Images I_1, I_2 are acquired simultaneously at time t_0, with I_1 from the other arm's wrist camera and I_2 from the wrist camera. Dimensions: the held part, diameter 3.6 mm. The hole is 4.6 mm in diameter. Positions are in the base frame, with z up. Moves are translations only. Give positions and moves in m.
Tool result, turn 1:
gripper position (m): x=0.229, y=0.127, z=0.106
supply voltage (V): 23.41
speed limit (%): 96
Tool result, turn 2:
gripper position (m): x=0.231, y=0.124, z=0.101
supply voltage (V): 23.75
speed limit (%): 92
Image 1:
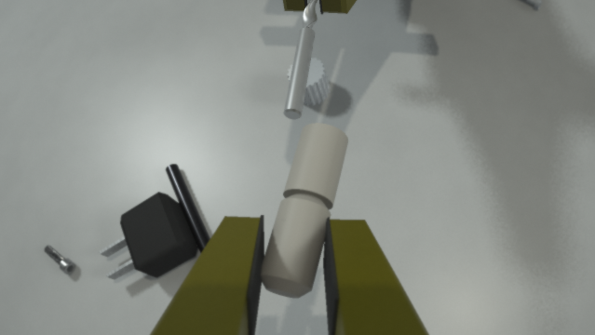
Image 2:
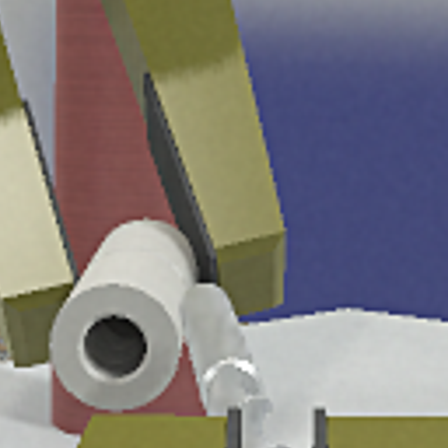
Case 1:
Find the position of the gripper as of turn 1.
x=0.229, y=0.127, z=0.106
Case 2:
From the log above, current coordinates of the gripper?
x=0.231, y=0.124, z=0.101
